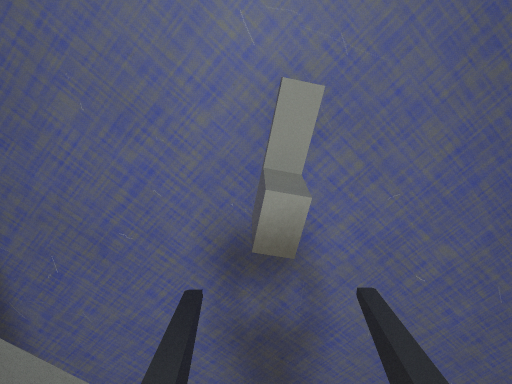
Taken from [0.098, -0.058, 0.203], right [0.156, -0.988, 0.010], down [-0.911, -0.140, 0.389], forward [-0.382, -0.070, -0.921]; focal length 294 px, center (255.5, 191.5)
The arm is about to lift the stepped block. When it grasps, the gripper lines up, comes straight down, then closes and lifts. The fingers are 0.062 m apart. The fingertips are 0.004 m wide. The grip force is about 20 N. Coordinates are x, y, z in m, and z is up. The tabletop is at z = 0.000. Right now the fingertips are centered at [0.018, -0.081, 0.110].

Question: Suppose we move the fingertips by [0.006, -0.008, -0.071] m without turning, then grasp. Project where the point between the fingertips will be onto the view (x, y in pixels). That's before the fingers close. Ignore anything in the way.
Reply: [284, 205]

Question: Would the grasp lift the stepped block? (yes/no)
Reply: yes

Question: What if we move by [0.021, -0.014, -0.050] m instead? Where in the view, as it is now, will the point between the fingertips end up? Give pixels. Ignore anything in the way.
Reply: [305, 198]

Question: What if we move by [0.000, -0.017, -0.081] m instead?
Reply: [294, 208]

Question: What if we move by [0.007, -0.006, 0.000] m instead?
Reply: [298, 279]

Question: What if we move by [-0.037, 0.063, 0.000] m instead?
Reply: [121, 341]

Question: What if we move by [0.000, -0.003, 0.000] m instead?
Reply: [286, 292]

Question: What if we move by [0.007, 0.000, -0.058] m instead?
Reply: [273, 211]

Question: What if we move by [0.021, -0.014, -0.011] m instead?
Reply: [320, 237]
